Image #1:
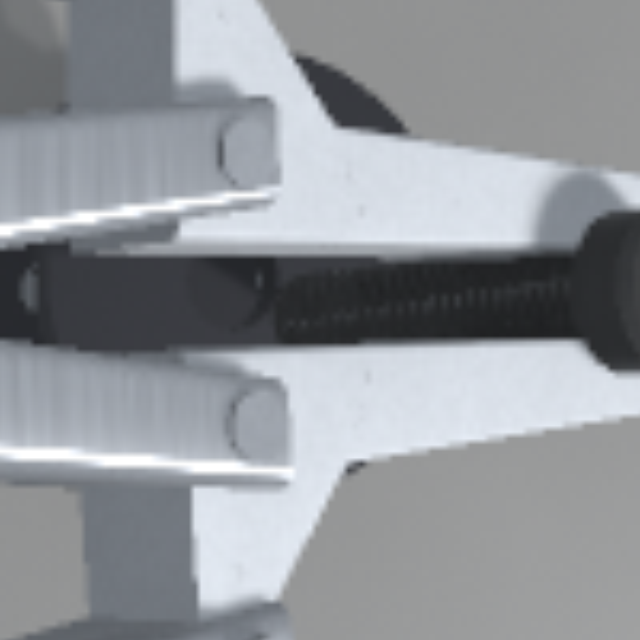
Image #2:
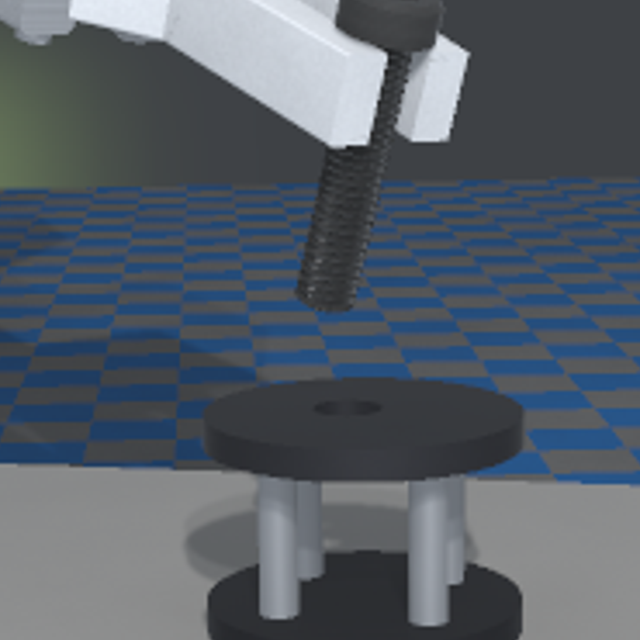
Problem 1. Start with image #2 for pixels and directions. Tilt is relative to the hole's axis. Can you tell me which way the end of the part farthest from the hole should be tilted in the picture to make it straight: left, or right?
Left
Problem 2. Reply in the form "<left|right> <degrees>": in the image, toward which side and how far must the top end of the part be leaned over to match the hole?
left 12
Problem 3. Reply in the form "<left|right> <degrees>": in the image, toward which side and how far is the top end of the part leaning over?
right 12
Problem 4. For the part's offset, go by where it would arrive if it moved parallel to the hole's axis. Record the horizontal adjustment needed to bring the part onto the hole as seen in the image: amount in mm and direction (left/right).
3 mm right
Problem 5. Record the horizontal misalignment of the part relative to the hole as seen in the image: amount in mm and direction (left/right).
3 mm left
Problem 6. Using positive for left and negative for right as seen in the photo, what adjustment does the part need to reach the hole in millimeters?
-3 mm
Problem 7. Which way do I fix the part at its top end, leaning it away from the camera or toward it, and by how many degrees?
Away from the camera, 14°
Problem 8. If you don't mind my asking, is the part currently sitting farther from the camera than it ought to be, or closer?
closer
